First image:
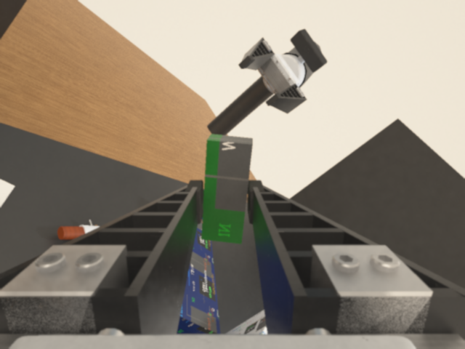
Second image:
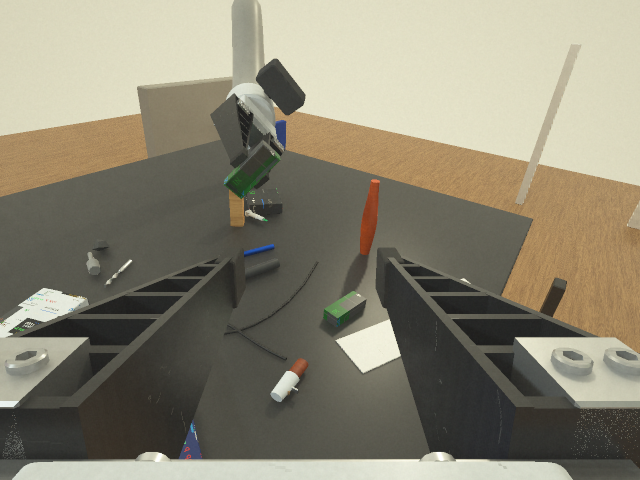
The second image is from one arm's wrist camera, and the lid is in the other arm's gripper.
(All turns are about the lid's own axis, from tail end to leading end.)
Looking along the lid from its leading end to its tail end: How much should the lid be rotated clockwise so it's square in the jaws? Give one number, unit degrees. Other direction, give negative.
5

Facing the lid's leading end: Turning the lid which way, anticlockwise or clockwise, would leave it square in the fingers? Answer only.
Clockwise

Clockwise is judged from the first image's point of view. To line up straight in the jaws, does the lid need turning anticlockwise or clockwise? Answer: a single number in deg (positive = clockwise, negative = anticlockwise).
-5

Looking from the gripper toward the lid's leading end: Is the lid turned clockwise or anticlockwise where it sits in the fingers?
Clockwise
